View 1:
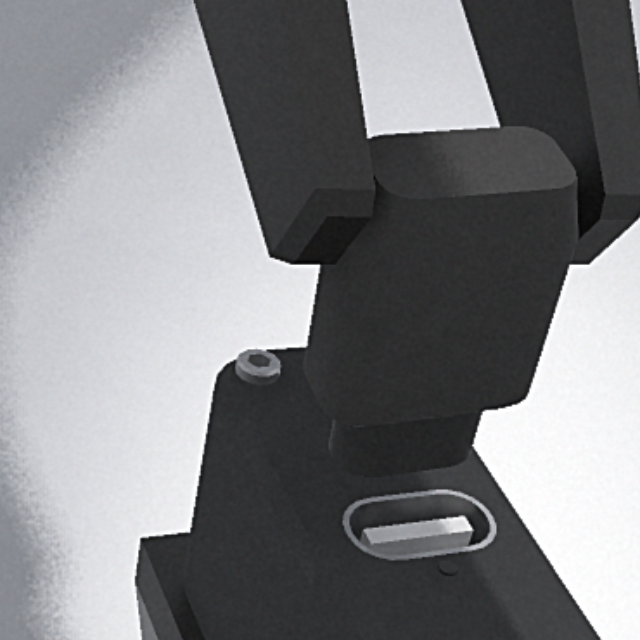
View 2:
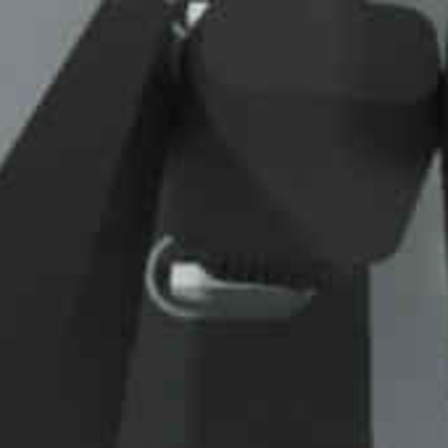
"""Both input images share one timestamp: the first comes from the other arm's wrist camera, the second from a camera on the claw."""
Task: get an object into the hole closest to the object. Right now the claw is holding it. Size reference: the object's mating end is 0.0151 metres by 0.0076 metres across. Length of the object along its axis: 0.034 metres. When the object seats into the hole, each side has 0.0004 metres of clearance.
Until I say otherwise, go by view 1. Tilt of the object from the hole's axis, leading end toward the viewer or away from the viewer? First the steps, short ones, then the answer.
Leading end at [400, 447]
30 mm back along its center line: [460, 198]
If it were straight, that would be at [473, 184]
The difference has a component of 15.9 px toward the viewer
At about 5.45 px/mm, that's 15.9 / 5.45 = 2.9 mm
Its rear end leans asin(2.9 / 30) = 6° that way, so its leading end points away from the viewer
So: Away
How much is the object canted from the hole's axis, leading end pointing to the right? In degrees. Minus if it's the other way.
1
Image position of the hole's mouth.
[420, 524]
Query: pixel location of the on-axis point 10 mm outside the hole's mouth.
[442, 451]
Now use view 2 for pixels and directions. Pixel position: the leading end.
[273, 252]
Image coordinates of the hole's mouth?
[232, 273]
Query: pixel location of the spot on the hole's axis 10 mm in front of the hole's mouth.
[233, 231]
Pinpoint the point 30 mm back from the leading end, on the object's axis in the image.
[315, 72]
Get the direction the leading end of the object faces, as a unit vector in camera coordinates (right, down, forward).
[-0.18, 0.58, 0.79]
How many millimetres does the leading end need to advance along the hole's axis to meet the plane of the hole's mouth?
9.5 mm
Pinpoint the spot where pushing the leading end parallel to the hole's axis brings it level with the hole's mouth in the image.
[269, 291]
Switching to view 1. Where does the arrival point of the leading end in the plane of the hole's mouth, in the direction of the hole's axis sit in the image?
[381, 516]
